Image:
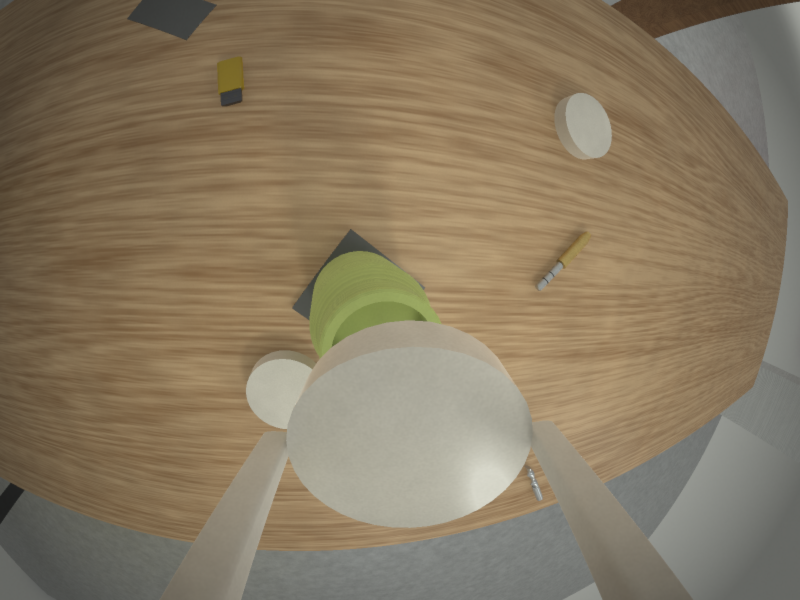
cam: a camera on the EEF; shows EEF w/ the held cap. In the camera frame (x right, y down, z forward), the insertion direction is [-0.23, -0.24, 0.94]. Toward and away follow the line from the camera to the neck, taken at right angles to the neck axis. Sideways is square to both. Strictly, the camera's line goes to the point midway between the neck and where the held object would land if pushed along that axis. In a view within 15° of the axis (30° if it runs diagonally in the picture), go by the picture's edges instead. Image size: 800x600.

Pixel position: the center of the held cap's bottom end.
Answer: (408, 421)
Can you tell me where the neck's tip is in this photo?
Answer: (384, 353)
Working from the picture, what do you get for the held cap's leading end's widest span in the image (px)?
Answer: 211
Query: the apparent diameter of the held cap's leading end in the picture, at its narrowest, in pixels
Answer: 169
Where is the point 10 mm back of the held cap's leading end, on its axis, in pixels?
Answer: (410, 446)
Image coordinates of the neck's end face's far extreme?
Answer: (405, 399)
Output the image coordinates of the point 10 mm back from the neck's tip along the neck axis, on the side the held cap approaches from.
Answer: (389, 364)
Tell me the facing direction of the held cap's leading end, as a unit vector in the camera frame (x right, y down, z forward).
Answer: [-0.02, -0.27, 0.96]
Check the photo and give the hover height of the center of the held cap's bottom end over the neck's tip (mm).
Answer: 46.2
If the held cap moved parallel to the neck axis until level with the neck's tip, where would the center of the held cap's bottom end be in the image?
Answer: (378, 352)
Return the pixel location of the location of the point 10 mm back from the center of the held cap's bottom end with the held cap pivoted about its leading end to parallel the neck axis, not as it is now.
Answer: (419, 445)
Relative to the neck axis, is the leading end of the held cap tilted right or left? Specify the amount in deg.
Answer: 12 degrees right
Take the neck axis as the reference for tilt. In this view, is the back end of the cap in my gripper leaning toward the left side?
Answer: Yes
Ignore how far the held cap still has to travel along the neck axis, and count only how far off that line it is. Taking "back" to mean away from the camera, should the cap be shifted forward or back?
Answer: back
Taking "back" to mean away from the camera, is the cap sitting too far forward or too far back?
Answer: too far forward
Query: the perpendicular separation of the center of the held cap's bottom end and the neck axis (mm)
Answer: 2.5
